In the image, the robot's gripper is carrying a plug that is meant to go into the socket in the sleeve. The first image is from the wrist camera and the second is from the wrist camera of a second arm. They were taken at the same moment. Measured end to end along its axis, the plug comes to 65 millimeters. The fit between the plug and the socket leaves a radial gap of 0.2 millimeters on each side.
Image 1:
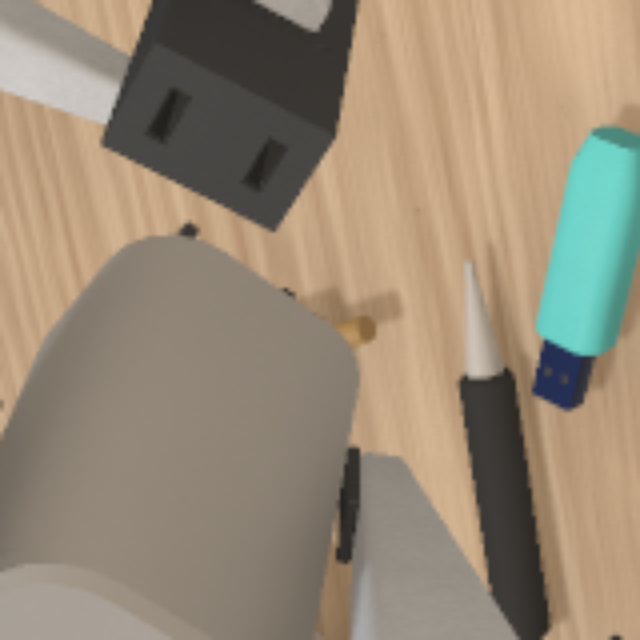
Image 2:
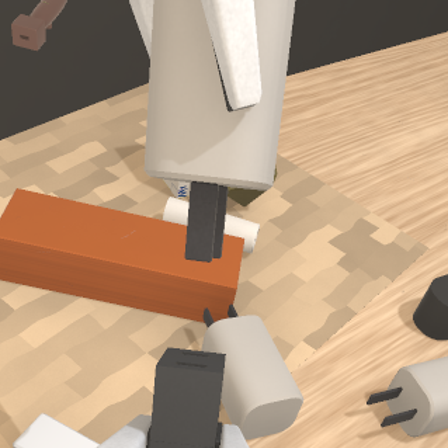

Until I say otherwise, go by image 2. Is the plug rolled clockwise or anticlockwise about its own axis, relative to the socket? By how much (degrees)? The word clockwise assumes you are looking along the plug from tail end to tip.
clockwise, 8°
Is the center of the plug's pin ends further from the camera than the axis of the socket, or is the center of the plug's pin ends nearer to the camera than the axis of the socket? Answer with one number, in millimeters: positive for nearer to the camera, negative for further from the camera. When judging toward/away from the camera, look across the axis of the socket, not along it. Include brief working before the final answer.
Image 2: tip at (203, 259), socket at (193, 359)
Image 1: tip at (226, 274), socket at (216, 140)
Let g be the gap along the axis, d the offset away from image 2's camera, and s the offset to the right in image 2
s ≈ 0.1 mm
In image 2 it looks 24.5 mm out along the axis: 0.98 g + 0.2 d = 24.5
In image 1 it looks 4.7 mm across the axis (right is positive): 0.98 d - 0.17 s = 4.7
Solving: g = 24.0 mm, d = 4.8 mm
Answer: -4.8
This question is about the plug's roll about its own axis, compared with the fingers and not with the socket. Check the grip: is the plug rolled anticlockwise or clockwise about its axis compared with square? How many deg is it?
clockwise, 29°
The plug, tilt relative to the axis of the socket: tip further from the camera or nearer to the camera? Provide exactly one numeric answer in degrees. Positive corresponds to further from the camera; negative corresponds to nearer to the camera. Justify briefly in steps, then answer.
Tip at (203, 259)
30 mm back along its center line: (215, 124)
If it were straight, that would be at (216, 125)
The difference has a component of 0.8 px nearer to the camera
At about 0.69 px/mm, that's 0.8 / 0.69 = 1.2 mm
Its tail end leans asin(1.2 / 30) = 2° that way, so its tip points further from the camera
Answer: 2
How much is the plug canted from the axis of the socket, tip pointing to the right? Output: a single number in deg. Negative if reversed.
0
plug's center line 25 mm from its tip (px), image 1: (183, 417)
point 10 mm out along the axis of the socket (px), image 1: (204, 186)
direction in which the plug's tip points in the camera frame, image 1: [0.14, -0.62, 0.77]
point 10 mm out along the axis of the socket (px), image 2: (197, 319)
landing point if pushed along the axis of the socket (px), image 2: (194, 355)
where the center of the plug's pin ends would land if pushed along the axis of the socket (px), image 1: (253, 158)
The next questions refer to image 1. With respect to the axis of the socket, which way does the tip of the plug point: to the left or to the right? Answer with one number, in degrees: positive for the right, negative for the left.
2
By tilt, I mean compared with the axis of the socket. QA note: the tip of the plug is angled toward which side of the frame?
Right
